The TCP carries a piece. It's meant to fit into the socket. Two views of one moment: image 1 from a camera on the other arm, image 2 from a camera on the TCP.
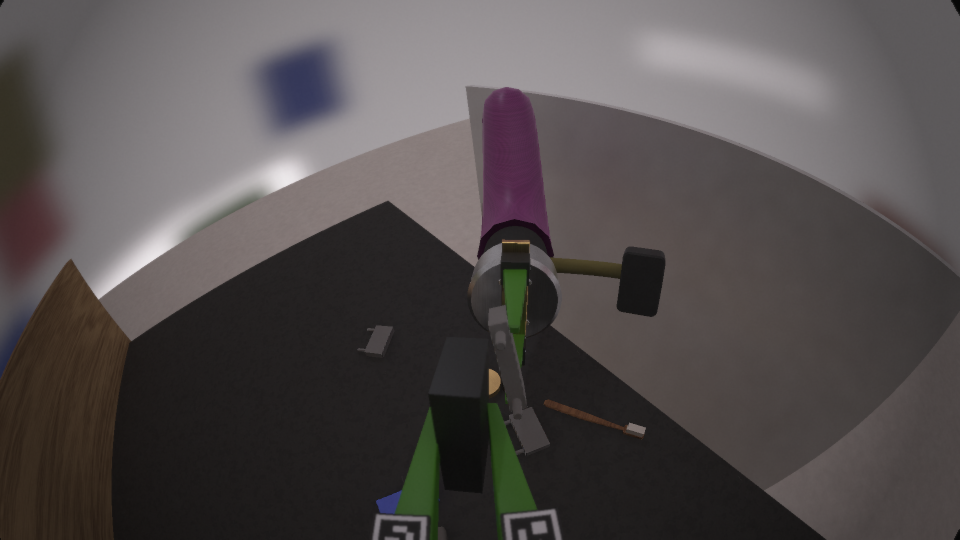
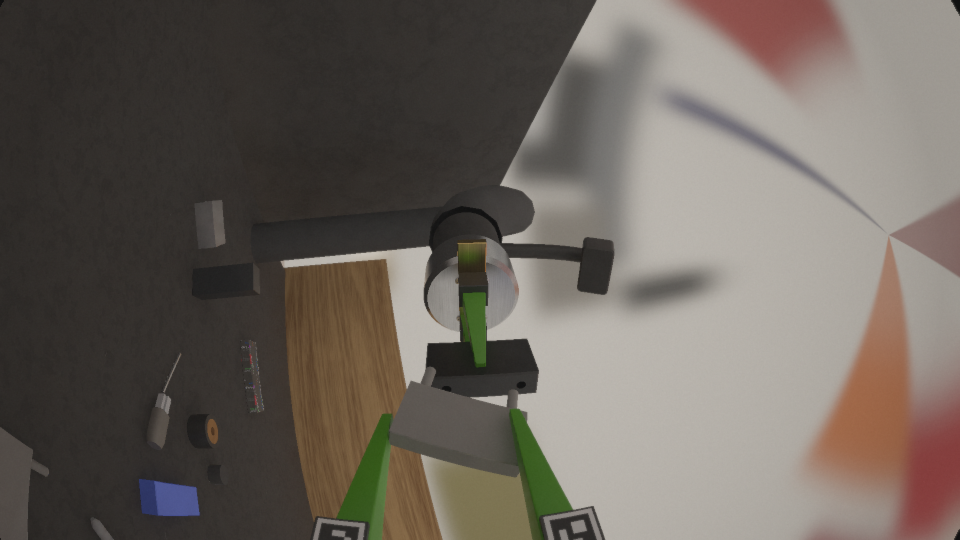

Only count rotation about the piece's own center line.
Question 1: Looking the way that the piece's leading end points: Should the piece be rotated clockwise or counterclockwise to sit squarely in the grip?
Counterclockwise

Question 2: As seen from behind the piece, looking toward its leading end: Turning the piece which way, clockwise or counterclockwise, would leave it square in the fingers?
Counterclockwise

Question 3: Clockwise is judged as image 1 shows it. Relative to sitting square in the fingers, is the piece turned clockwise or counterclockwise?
Counterclockwise

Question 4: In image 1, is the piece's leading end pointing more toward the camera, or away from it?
Toward
